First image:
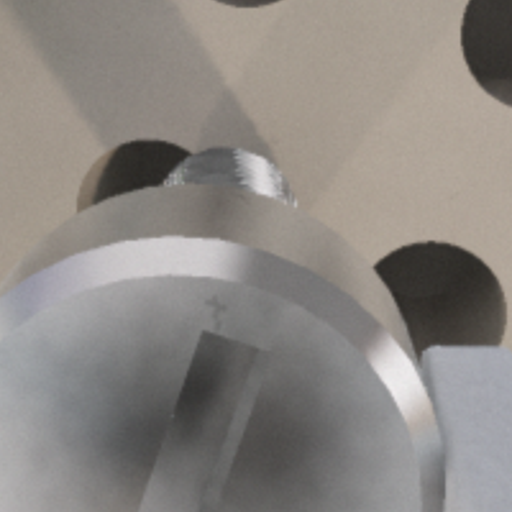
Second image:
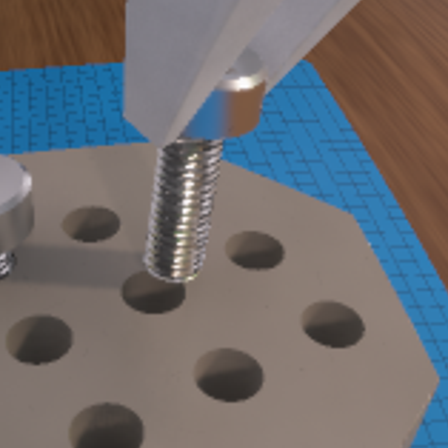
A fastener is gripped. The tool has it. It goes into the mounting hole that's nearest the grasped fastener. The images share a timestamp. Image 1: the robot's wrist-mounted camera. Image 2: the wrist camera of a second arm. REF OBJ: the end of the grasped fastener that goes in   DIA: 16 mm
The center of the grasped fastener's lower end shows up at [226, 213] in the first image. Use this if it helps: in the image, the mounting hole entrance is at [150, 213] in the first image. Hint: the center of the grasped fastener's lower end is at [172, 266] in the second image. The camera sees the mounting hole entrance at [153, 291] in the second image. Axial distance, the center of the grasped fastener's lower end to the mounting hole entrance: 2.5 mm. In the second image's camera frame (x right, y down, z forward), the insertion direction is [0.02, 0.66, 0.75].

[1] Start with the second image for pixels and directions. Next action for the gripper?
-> Tilt the fastener's rear end 5 degrees to the left and 3 degrees nearer to the camera, pivoting on its tip. Shift the fastener 5 mm to the left and 8 mm nearer to the camera. Then guide it straight in.
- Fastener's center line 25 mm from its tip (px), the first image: [213, 287]
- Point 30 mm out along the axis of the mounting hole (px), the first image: [80, 293]
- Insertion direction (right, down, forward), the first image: [0.06, -0.15, 0.99]
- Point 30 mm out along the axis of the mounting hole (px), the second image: [156, 200]
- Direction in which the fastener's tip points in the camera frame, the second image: [-0.06, 0.70, 0.71]
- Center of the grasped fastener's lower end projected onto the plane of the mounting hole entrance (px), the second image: [172, 273]
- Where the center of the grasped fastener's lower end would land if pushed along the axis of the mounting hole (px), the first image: [229, 208]
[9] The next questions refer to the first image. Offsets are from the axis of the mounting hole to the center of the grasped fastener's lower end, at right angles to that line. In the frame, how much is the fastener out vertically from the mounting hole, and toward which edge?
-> 1 mm, toward the top edge
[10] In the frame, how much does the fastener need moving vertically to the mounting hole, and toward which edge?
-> 1 mm, toward the bottom edge
